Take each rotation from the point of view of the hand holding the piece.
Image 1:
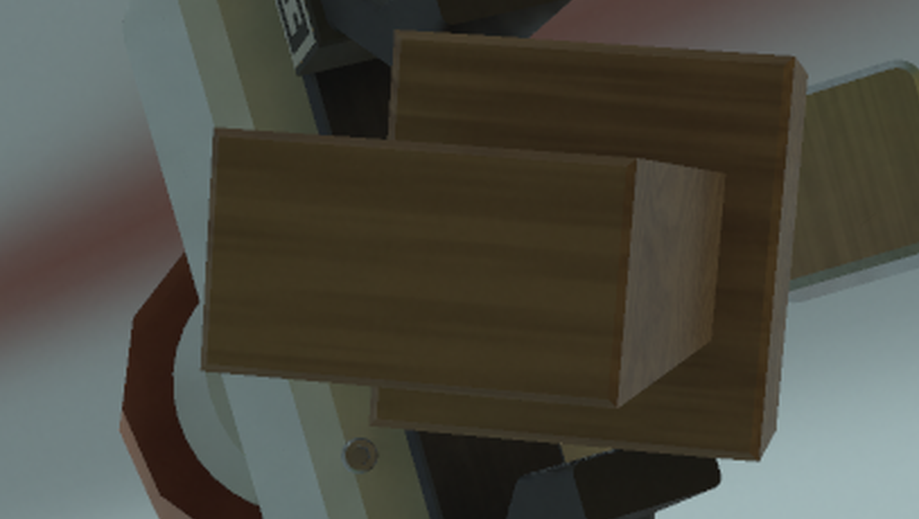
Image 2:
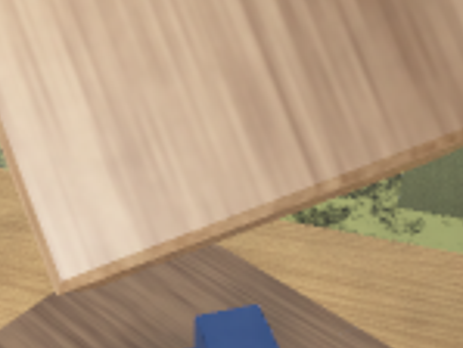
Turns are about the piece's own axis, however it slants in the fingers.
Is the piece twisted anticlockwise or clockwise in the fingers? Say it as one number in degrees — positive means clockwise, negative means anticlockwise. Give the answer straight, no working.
-21
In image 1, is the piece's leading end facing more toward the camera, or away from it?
Toward
